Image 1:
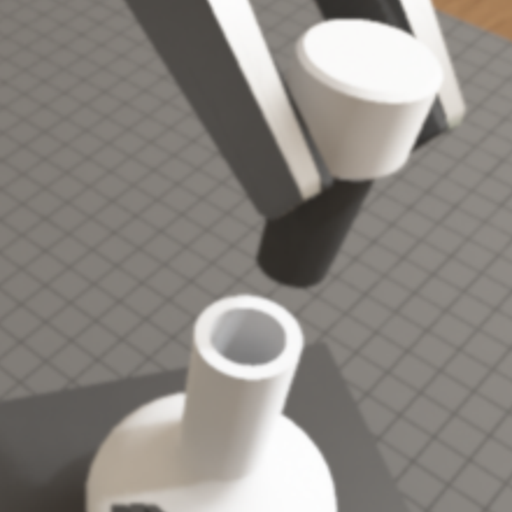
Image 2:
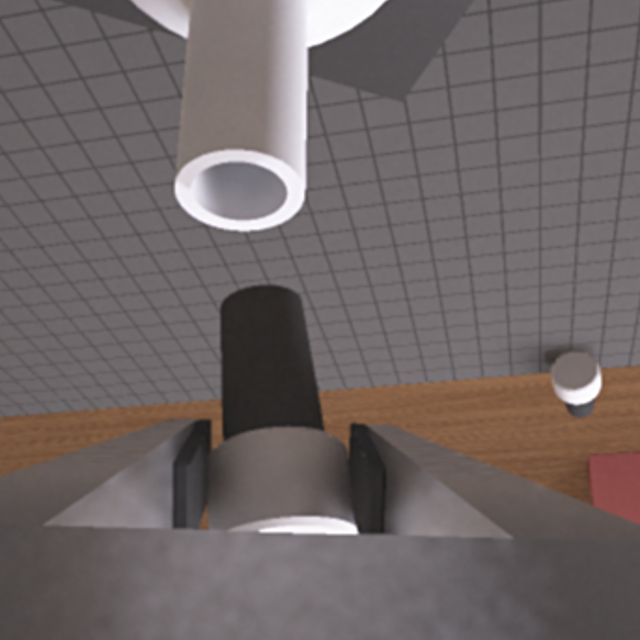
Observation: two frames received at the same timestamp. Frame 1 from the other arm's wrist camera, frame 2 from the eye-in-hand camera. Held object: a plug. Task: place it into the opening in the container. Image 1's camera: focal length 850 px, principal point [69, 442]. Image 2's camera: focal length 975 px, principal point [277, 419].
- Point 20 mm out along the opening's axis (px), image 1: [264, 268]
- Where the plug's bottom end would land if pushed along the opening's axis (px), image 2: [265, 202]
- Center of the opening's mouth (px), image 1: [248, 336]
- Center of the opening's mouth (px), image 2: [239, 192]
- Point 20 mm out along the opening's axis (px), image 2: [234, 291]
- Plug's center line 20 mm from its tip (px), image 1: [325, 175]
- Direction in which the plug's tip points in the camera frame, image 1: [-0.08, 0.60, 0.80]
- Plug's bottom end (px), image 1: [291, 263]
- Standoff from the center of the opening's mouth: 21.2 mm
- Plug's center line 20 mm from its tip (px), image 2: [271, 415]

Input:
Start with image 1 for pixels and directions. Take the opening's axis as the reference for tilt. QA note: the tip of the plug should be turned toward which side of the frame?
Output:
Right

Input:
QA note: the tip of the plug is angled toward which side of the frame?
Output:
Left
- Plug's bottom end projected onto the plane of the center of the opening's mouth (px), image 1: [272, 335]

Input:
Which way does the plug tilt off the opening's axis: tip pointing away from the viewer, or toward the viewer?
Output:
Toward

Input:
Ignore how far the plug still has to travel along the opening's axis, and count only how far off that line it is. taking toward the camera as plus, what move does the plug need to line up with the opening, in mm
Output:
+1.7 mm

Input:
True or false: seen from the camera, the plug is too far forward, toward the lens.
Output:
False
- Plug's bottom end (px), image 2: [261, 306]
